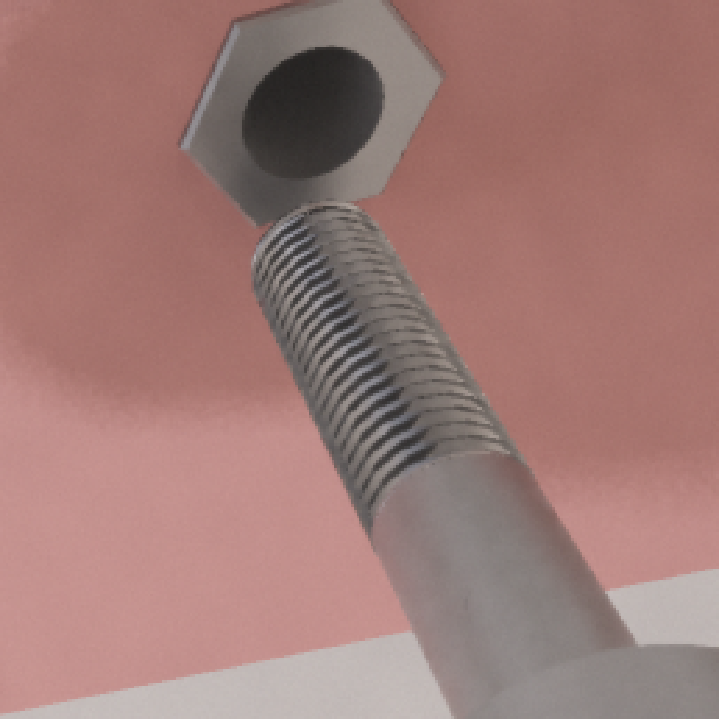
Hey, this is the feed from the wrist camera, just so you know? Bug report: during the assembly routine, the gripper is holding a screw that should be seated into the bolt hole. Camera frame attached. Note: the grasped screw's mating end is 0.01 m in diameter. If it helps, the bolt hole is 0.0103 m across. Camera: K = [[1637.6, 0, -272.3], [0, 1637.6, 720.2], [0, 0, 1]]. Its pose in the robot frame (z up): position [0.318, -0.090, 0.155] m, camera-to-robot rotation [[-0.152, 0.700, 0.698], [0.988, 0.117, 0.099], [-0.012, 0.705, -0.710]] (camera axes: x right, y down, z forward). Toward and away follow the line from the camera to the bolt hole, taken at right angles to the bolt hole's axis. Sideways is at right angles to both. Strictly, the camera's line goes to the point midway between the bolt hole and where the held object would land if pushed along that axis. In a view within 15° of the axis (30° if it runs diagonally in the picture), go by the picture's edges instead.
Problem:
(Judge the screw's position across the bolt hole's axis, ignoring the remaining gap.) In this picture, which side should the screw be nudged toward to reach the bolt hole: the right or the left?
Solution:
It should be nudged toward the right.

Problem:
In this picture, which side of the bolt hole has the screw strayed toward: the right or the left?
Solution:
It has strayed toward the left.

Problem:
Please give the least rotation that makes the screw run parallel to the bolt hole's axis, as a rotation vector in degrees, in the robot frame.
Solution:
[0, 2, 0]

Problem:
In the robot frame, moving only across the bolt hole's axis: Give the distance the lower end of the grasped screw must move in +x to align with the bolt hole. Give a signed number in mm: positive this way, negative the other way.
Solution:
-8.3

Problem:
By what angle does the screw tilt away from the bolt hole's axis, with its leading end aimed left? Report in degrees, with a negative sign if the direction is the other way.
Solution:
1

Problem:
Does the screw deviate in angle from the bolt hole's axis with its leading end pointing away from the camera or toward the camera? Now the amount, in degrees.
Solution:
away, 2 degrees

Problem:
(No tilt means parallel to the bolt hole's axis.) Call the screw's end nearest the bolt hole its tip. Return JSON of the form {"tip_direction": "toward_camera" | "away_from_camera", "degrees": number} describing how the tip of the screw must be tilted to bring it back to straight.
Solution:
{"tip_direction": "toward_camera", "degrees": 2}

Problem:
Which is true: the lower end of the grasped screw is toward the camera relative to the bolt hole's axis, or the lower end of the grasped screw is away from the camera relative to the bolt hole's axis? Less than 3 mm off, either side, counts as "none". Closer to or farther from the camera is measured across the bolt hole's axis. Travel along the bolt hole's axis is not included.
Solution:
away
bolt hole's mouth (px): [312, 114]
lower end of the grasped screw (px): [314, 258]
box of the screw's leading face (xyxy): [249, 198, 379, 315]
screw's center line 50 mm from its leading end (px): [550, 695]
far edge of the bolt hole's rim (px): [338, 167]
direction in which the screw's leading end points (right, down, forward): [0.01, -0.67, 0.74]
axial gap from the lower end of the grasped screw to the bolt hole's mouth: 6.0 mm
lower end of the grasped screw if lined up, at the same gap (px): [332, 151]
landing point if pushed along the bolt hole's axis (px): [295, 219]
